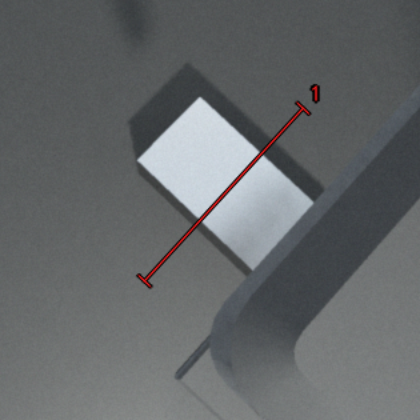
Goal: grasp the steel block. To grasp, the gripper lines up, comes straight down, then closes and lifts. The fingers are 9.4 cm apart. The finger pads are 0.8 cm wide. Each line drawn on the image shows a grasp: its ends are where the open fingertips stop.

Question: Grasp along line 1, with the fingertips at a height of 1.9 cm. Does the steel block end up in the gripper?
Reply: Yes.
